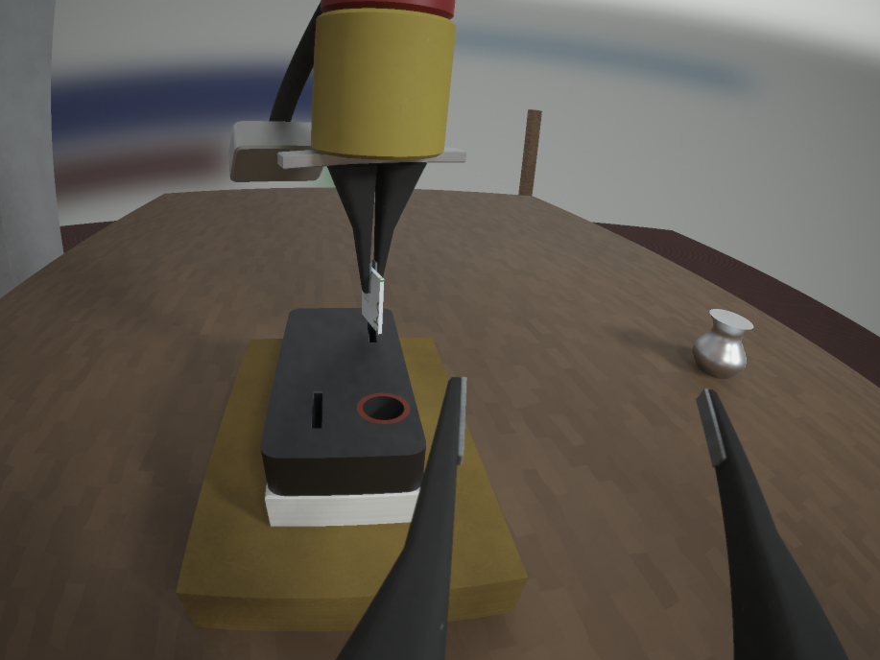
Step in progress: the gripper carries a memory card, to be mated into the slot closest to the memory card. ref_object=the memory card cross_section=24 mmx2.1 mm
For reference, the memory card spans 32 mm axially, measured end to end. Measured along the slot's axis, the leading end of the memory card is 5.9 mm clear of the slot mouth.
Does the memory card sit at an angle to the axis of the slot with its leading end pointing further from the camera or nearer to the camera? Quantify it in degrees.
Further, 5°
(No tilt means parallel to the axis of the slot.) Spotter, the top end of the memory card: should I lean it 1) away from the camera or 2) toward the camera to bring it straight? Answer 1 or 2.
1
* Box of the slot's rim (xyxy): [367, 321, 377, 342]
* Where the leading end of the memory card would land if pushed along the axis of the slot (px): (371, 333)
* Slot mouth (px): (371, 331)
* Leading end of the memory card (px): (371, 323)
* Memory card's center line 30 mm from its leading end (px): (372, 273)
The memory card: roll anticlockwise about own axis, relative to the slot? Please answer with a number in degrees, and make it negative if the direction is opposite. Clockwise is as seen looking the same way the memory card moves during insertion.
19
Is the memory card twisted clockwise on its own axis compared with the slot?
No
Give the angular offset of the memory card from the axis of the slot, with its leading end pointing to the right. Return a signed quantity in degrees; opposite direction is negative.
0
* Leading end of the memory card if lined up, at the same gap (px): (372, 322)
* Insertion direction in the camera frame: [-0.07, 0.90, 0.42]
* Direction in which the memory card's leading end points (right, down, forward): [-0.08, 0.86, 0.50]
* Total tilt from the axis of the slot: 5°
